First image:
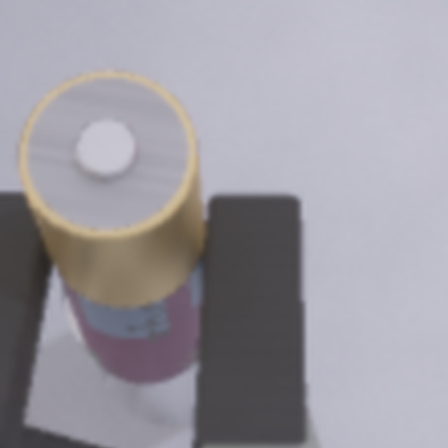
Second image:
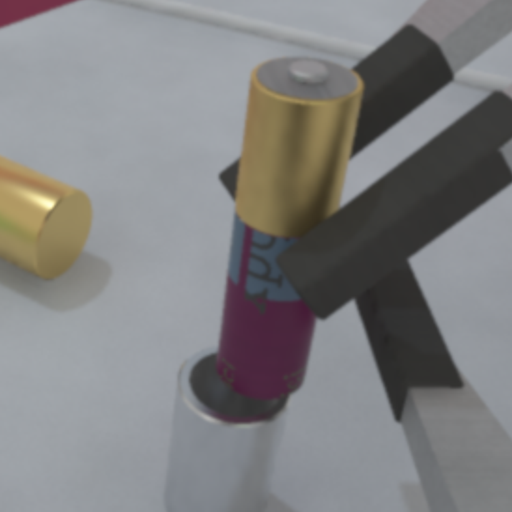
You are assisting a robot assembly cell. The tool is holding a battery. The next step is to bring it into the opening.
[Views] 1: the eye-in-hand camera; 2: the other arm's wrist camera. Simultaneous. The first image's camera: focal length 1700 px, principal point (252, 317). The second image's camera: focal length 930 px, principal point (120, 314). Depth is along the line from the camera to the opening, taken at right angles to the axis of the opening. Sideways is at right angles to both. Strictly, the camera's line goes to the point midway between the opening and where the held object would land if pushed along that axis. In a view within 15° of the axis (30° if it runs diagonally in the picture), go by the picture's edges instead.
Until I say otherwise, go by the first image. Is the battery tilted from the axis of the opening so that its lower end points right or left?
Left
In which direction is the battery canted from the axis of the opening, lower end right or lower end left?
Left
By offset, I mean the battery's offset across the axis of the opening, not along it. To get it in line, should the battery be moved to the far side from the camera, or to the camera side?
To the far side from the camera, 4.1 mm.
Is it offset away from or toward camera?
Toward
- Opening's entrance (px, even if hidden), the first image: (145, 285)
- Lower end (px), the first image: (147, 320)
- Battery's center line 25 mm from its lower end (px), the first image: (130, 249)
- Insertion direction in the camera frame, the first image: [0.06, 0.27, 0.96]
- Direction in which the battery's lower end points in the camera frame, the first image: [0.00, 0.27, 0.96]
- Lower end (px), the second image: (260, 370)
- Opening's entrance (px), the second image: (235, 382)
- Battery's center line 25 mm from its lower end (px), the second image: (281, 240)
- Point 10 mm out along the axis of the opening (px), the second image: (243, 337)
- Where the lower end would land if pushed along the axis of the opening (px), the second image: (259, 376)
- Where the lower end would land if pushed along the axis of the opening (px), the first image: (148, 323)
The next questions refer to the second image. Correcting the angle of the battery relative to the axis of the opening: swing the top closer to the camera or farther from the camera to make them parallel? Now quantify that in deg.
2.9° closer
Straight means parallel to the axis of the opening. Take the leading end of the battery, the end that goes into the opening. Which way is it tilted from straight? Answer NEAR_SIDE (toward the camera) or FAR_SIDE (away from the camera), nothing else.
NEAR_SIDE
